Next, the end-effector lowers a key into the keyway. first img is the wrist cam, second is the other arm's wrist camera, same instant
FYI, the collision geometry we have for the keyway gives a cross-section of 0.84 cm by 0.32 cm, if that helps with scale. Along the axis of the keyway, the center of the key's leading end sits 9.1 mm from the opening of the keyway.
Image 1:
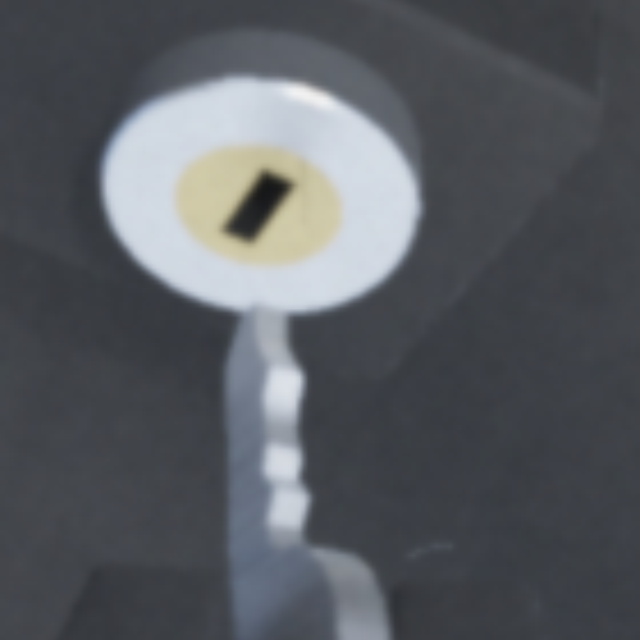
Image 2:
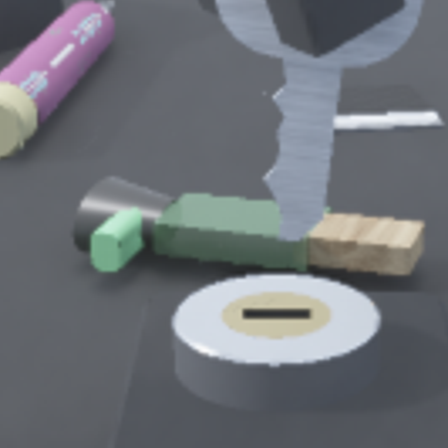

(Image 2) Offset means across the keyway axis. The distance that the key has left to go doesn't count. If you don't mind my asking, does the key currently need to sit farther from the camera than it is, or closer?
closer
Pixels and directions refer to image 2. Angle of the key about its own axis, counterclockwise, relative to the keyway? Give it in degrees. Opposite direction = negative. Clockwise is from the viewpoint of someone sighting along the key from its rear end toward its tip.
-1
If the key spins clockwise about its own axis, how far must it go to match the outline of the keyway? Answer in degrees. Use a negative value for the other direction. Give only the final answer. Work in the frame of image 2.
-1
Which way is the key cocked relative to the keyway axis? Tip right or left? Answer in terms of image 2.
Left
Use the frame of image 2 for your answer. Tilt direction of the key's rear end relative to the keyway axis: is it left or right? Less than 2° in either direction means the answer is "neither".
Right
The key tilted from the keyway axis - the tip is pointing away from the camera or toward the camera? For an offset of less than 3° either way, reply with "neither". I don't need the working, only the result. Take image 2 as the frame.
Toward
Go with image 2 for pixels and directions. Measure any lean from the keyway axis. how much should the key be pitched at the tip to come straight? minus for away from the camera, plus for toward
-12°
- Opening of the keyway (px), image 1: (257, 207)
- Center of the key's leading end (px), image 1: (263, 312)
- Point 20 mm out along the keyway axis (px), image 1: (225, 400)
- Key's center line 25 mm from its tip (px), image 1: (272, 619)
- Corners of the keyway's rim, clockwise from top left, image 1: (263, 166), (298, 182), (252, 246), (218, 231)
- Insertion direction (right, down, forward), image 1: [0.00, -0.59, 0.80]
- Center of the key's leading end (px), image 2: (288, 238)
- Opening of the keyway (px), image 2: (276, 314)
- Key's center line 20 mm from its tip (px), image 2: (308, 74)
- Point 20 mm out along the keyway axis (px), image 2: (275, 159)
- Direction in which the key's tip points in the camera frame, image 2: [-0.13, 0.97, 0.20]
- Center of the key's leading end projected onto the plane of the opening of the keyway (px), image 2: (288, 306)
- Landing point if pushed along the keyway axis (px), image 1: (276, 229)
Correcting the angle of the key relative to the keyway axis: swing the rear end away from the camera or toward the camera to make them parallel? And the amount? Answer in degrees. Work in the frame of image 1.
Toward, 11°
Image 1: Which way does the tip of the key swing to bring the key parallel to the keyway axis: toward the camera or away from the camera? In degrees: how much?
Away, 11°
